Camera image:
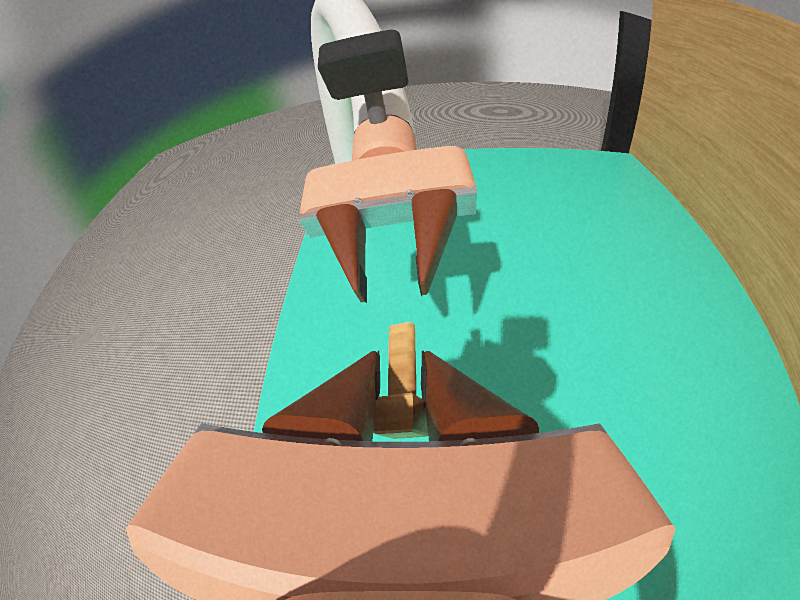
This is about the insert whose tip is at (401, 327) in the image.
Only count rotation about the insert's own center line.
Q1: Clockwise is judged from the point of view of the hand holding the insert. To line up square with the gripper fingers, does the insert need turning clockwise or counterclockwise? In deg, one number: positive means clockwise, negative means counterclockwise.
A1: 26
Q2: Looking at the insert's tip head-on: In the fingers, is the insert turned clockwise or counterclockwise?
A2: Clockwise
